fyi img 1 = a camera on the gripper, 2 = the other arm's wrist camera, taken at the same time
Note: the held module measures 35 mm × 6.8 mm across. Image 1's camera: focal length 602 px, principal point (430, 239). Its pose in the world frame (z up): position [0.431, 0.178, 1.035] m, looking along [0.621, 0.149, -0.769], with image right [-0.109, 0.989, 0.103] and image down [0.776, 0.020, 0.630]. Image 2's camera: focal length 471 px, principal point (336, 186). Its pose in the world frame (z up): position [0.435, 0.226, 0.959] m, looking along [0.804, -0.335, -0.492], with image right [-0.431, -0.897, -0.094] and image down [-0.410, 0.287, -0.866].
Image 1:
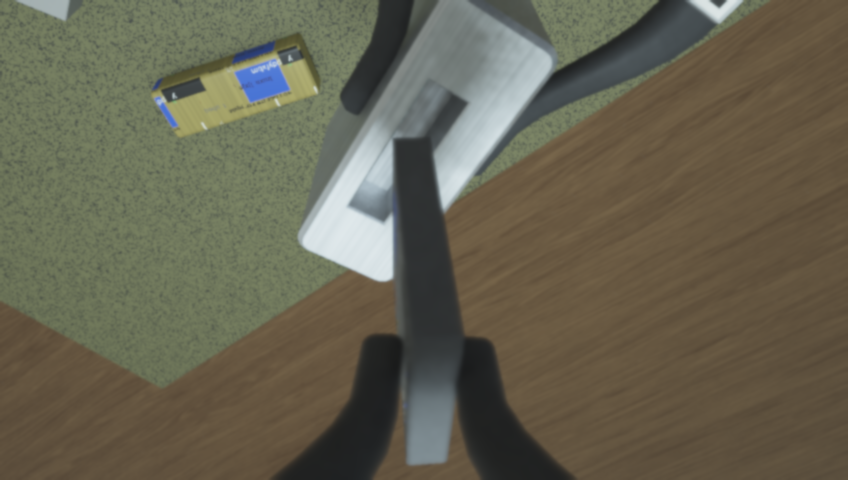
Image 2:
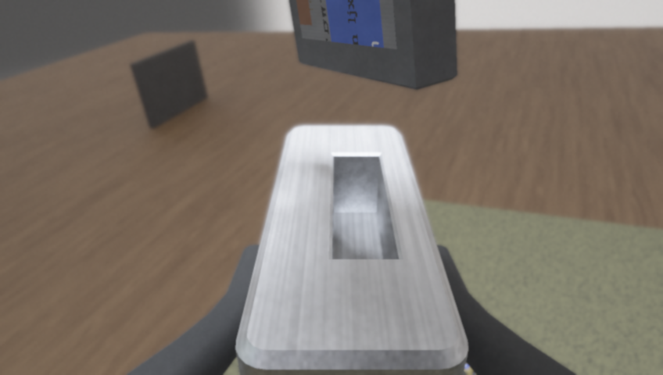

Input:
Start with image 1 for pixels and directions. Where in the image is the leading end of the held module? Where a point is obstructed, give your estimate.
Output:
(409, 208)

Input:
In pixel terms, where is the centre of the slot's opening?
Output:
(404, 158)

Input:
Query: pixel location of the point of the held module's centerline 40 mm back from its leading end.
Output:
(428, 381)

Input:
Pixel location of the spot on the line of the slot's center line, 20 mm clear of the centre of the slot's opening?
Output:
(402, 206)

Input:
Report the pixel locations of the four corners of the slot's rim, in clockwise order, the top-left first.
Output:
(429, 80), (468, 104), (384, 223), (348, 206)

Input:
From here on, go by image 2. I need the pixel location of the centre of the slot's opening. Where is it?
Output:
(360, 195)

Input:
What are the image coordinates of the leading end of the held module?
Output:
(364, 70)

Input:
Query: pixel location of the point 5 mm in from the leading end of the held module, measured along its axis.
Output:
(361, 38)

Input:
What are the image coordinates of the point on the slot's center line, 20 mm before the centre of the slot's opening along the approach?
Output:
(363, 92)

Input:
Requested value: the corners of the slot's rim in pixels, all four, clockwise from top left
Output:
(333, 153), (379, 153), (399, 257), (332, 257)

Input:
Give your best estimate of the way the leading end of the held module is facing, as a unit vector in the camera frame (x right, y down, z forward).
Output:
[0.14, 0.90, 0.42]

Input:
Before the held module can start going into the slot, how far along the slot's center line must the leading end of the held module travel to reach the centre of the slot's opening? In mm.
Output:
24 mm

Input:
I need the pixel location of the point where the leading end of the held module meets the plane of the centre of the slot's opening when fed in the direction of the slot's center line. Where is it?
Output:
(361, 203)

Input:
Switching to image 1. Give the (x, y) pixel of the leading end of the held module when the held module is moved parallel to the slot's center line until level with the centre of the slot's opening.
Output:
(411, 149)

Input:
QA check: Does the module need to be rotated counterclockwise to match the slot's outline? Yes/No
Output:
No

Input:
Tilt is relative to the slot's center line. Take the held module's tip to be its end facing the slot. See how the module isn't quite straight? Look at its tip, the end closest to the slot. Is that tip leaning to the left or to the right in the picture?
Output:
Left

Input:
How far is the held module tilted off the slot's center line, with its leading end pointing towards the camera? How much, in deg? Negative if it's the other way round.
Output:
+7

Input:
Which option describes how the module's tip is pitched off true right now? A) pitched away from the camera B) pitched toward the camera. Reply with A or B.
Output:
B

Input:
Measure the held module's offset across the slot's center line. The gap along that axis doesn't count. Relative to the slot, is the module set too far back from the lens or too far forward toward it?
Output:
Too far forward toward the lens, 2 mm.

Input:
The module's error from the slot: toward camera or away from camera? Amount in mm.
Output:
Toward camera, 2 mm.
